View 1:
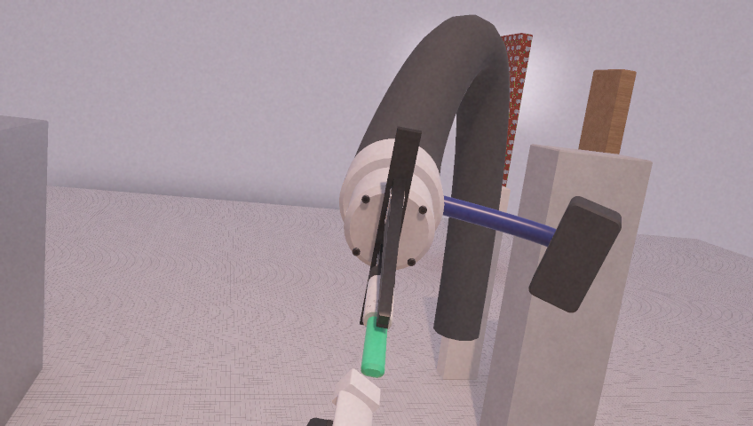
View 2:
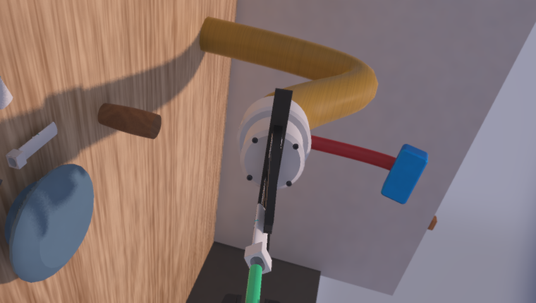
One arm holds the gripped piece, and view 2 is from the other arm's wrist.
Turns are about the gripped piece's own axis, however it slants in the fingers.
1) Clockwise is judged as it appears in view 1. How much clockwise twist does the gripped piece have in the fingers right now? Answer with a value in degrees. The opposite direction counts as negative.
31
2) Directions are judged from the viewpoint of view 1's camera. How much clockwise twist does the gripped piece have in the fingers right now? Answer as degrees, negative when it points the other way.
31
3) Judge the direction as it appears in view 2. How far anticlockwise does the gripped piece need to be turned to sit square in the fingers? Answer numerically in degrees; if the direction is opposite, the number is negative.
-31
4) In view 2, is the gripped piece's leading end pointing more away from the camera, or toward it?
toward
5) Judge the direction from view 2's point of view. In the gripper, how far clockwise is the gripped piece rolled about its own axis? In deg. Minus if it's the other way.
-31
